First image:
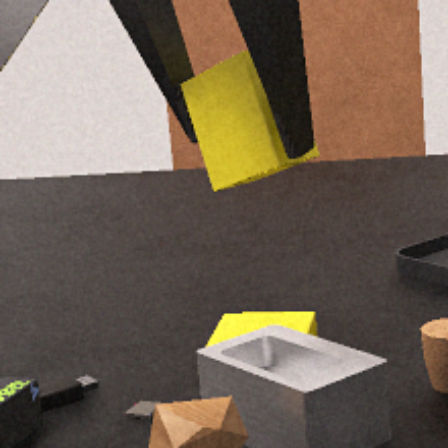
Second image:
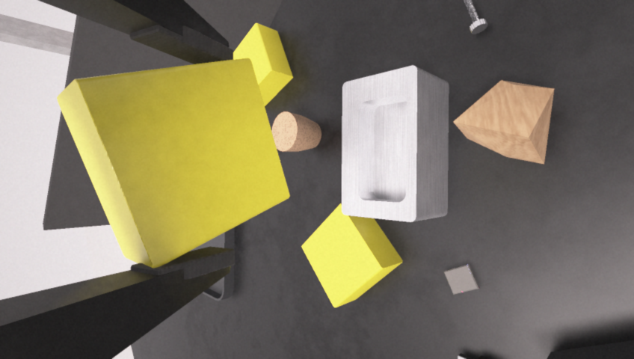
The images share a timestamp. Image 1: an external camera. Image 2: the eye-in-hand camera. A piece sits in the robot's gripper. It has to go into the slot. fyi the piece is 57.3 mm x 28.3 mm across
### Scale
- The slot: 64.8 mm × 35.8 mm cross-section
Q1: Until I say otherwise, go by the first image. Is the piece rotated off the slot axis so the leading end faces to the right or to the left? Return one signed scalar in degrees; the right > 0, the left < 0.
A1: 13
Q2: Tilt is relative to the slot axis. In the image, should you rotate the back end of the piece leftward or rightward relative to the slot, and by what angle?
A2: Rightward, 13°
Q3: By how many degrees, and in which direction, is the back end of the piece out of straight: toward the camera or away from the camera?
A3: 15°, away from the camera
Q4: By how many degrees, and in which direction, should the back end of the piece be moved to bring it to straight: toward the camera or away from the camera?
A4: 15°, toward the camera
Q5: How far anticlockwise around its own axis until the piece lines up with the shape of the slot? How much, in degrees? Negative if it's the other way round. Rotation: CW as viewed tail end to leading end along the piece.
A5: -1
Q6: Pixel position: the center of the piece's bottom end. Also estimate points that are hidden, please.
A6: (265, 174)
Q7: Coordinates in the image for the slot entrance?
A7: (280, 356)
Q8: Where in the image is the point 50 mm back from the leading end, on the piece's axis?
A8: (236, 79)
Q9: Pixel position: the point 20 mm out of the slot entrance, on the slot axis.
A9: (277, 320)
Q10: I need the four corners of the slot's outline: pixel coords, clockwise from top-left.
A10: (216, 352), (267, 334), (348, 361), (295, 381)
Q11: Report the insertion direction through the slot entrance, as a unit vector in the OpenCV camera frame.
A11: [0.08, 0.96, 0.26]
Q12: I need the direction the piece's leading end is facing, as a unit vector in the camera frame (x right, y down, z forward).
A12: [0.30, 0.95, 0.00]
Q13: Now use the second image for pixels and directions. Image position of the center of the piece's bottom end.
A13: (250, 134)
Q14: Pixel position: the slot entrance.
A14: (380, 149)
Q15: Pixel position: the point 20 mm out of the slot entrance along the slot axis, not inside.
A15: (361, 147)
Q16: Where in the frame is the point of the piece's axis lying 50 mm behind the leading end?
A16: (129, 173)
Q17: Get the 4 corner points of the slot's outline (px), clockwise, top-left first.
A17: (358, 102), (406, 93), (406, 202), (357, 199)
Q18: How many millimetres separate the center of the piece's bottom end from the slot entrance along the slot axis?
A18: 97.8 mm
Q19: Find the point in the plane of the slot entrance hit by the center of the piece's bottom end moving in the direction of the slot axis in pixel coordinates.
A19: (381, 149)
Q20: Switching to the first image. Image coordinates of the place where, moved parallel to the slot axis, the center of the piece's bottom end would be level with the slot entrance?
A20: (280, 357)
